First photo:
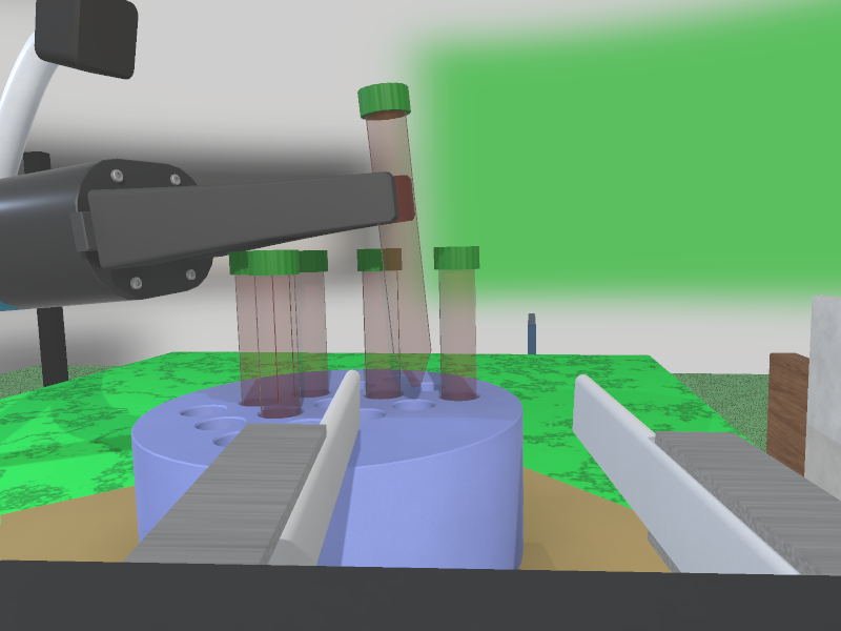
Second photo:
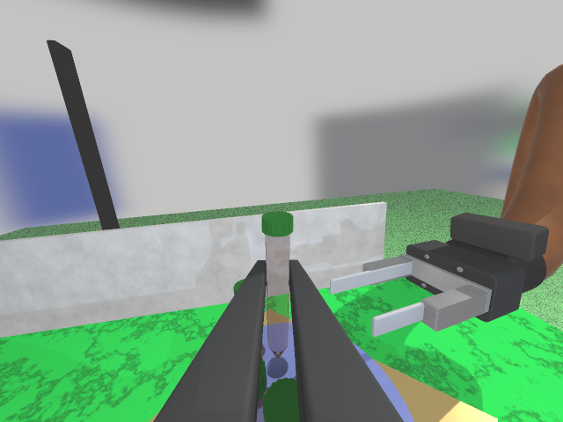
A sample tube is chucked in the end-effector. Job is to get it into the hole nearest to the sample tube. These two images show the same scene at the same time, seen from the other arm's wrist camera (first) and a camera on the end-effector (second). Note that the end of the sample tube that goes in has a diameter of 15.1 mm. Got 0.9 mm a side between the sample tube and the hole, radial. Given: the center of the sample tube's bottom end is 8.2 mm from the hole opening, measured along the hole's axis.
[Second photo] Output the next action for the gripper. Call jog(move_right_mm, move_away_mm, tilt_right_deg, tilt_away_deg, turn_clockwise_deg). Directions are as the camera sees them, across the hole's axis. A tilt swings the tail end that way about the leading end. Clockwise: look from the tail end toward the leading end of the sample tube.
jog(-1.9, -1.7, -3, 4, 0)
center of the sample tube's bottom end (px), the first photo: [416, 385]
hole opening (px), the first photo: [413, 404]
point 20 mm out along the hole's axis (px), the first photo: [412, 355]
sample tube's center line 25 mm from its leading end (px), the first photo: [409, 323]
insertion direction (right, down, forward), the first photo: [0.02, 0.99, 0.10]
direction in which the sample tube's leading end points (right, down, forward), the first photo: [0.11, 0.98, 0.14]
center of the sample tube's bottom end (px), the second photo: [277, 355]
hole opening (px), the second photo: [276, 366]
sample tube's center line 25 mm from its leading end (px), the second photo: [277, 330]
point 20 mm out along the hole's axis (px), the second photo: [274, 345]
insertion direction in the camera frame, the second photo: [0.07, 0.97, 0.25]
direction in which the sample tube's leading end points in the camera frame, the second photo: [0.00, 0.95, 0.32]
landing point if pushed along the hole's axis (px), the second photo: [278, 364]
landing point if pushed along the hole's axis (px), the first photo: [416, 405]

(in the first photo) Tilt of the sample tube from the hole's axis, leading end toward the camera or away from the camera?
away

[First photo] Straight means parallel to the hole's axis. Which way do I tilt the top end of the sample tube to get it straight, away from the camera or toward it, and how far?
Away from the camera, 2.4 degrees

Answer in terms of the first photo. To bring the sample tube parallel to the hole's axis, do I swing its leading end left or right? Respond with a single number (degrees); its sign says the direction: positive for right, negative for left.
-4.9

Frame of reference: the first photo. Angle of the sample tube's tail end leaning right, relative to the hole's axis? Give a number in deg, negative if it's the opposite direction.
-4.9
